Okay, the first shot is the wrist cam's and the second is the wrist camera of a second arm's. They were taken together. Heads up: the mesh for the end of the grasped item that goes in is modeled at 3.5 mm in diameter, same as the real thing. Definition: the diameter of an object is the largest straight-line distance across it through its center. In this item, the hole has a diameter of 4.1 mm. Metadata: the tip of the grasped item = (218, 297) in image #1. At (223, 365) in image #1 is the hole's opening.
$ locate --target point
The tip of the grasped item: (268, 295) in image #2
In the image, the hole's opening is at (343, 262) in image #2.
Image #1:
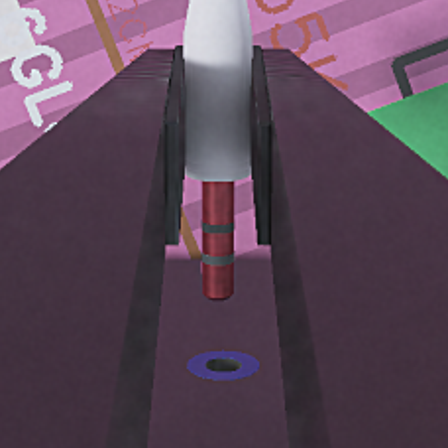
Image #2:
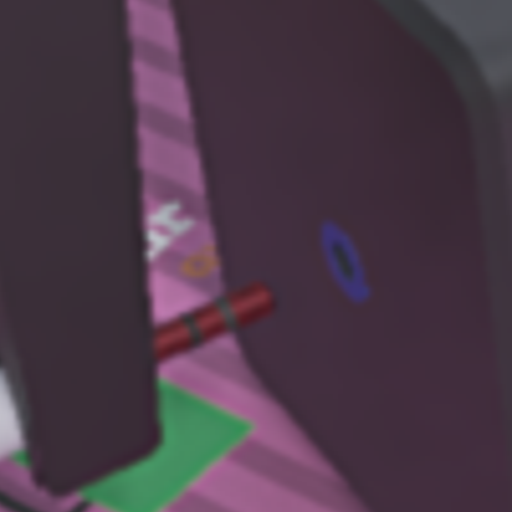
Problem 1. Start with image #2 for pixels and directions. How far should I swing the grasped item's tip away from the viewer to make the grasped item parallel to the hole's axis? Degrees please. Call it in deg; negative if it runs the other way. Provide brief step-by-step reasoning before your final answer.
Tip at (268, 295)
10 mm back along its center line: (171, 338)
If it were straight, that would be at (171, 338)
The difference has a component of 0.0 px away from the viewer
At about 2.78 px/mm, that's 0.0 / 2.78 = 0.0 mm
Its tail end leans asin(0.0 / 10) = 0° that way
Answer: 0
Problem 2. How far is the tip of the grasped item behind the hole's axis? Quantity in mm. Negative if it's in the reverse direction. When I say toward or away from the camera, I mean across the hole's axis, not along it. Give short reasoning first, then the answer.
Image #2: tip at (268, 295), hole at (343, 262)
Image #1: tip at (218, 297), hole at (223, 365)
Let g be the gap along the axis, d the offset away from image #2's camera, and s the offset downward in image #2
s ≈ 0.1 mm
In image #2 it looks 7.5 mm out along the axis: 0.95 g + 0.3 d = 7.5
In image #1 it looks -0.6 mm across the axis (right is positive): 0.73 d - 0.68 s = -0.6
Solving: g = 8.1 mm, d = -0.7 mm
Answer: -0.7
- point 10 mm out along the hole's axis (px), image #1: (223, 278)
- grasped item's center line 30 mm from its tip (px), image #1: (218, 24)
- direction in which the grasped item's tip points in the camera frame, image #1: [0.00, 0.98, 0.22]
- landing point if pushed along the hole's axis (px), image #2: (346, 261)
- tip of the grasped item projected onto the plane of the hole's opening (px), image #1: (217, 367)
